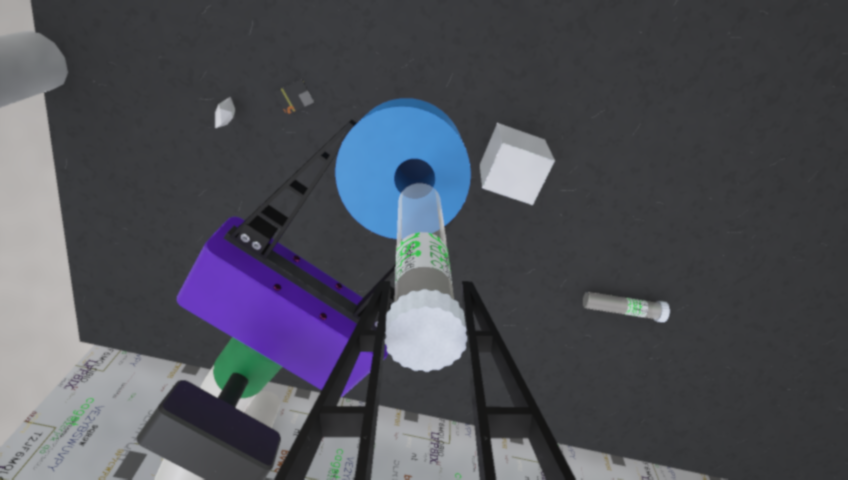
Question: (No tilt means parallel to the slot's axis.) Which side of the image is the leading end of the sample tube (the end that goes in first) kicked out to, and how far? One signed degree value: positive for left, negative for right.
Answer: 2°
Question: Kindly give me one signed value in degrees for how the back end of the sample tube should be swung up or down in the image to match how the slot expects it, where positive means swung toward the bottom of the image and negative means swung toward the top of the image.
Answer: -9°
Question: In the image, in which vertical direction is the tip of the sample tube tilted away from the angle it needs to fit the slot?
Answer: Up
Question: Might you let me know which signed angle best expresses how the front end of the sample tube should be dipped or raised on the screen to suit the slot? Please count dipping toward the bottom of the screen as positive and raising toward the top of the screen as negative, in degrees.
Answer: +9°
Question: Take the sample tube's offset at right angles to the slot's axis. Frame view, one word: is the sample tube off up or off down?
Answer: down
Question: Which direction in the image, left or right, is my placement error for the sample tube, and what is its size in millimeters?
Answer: Right, 3 mm
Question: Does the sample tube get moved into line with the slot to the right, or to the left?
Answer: left
